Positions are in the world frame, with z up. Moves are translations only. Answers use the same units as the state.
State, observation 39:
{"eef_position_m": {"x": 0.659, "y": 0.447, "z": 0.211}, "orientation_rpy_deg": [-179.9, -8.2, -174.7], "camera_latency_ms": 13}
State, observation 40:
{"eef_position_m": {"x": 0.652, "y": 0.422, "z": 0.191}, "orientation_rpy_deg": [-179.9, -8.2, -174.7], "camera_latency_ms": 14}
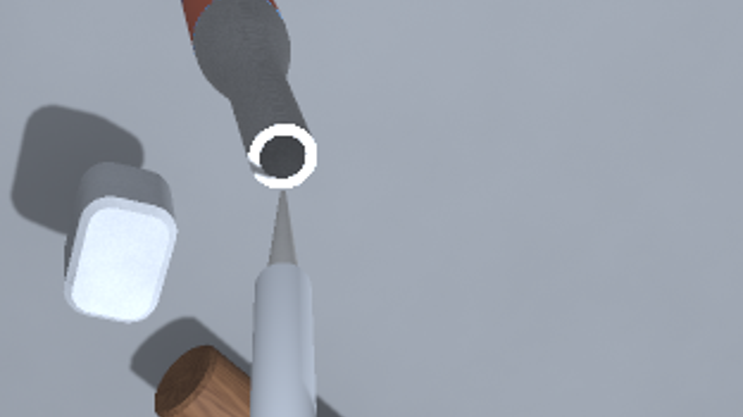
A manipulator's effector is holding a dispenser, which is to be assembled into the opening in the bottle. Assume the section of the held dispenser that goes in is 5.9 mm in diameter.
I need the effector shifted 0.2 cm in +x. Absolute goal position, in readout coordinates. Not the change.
{"x": 0.654, "y": 0.422, "z": 0.191}

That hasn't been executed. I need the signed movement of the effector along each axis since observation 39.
{"x": -0.007, "y": -0.025, "z": -0.020}
